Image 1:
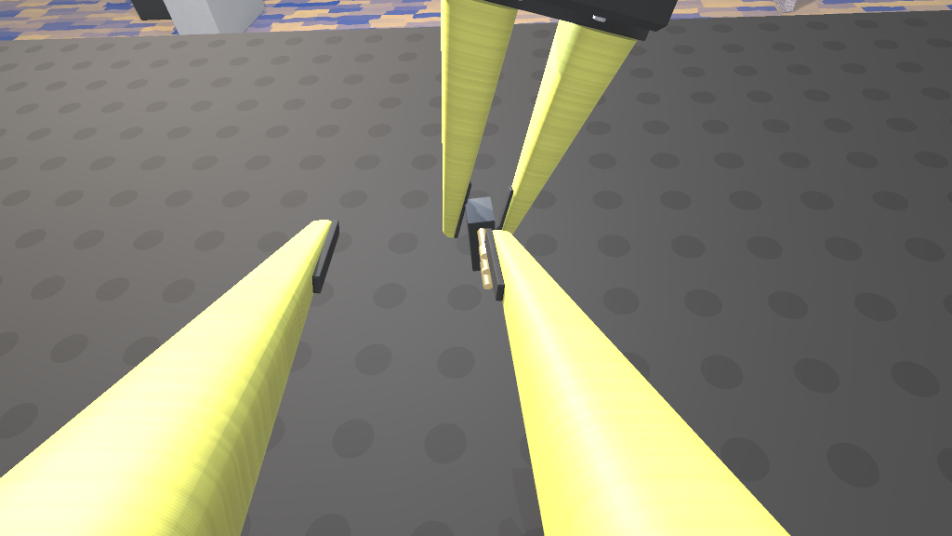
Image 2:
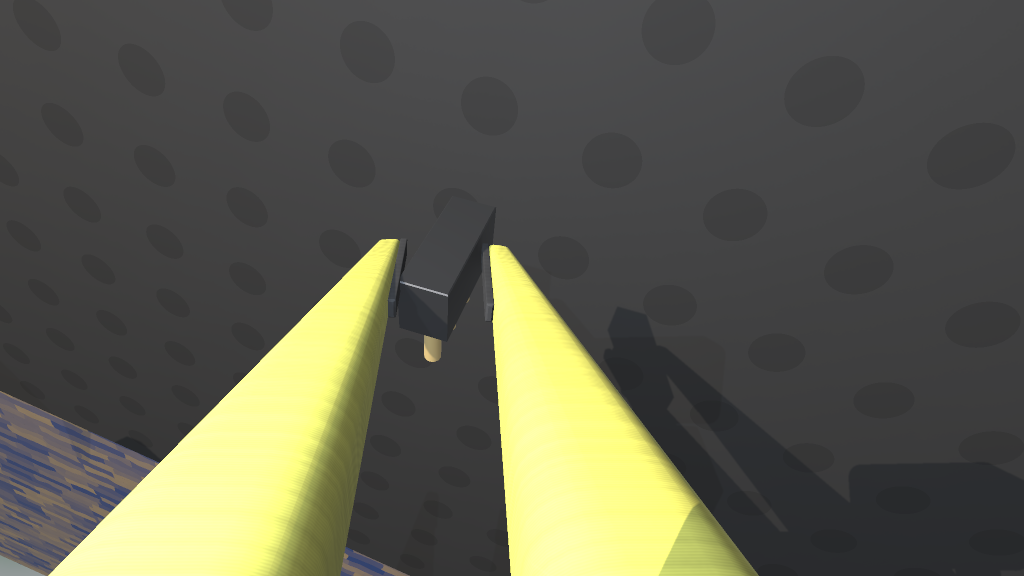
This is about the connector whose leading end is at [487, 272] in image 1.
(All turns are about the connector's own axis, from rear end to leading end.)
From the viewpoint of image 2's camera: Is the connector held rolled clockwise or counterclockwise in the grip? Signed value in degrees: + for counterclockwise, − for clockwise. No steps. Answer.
-19

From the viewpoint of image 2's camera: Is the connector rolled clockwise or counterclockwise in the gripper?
Clockwise

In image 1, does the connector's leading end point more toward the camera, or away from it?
Toward

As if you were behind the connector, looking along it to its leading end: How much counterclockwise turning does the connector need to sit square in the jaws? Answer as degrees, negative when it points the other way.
19
